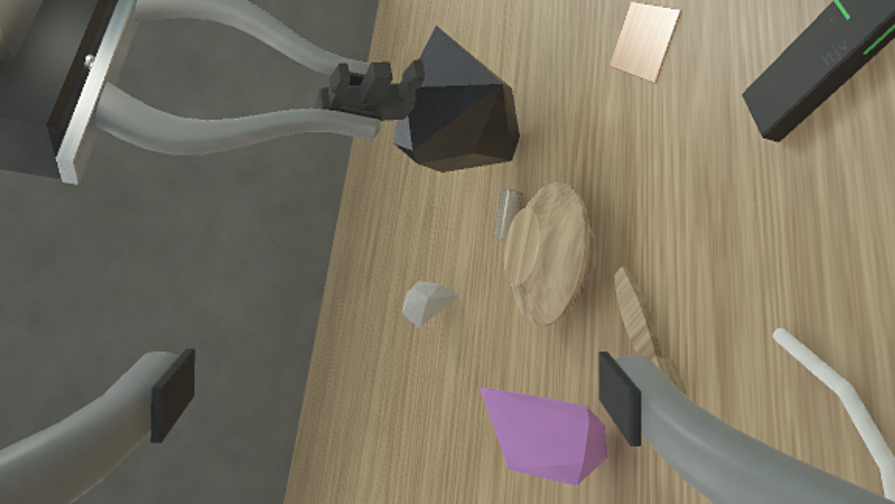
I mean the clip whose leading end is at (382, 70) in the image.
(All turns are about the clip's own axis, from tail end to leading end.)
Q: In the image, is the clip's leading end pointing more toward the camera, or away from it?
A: toward

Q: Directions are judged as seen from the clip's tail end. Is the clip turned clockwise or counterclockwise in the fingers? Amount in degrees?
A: 16° clockwise

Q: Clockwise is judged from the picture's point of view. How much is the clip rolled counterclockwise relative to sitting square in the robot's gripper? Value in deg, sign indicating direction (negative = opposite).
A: 16

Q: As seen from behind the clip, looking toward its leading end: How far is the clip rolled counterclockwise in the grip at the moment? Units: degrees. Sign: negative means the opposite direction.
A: -16
